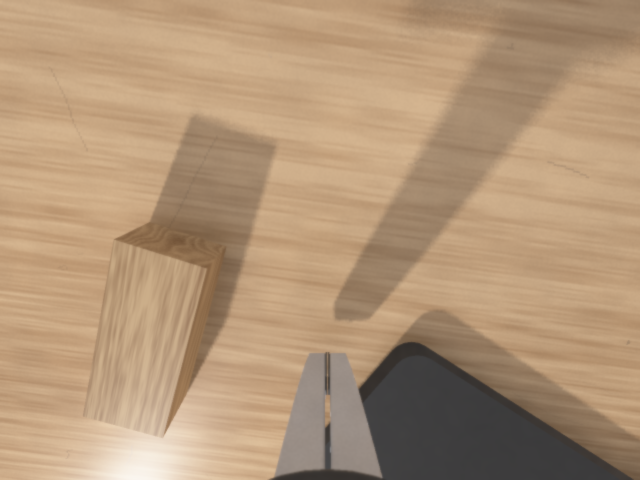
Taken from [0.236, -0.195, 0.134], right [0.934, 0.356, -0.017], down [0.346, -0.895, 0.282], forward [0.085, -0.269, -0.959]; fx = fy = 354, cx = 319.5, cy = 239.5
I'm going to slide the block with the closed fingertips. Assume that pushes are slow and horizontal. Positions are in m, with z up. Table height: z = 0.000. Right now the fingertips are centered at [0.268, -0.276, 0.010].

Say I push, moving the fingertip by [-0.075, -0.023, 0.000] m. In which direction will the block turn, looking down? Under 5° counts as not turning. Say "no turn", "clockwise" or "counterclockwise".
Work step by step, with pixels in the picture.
The push goes from [327, 360] to [134, 346].
In the picture, it goes mostly left.
The center of mass is at [156, 329].
The push's line passes below the center of mass.
Pushing left, below the center of mass, turns it clockwise.
Answer: clockwise
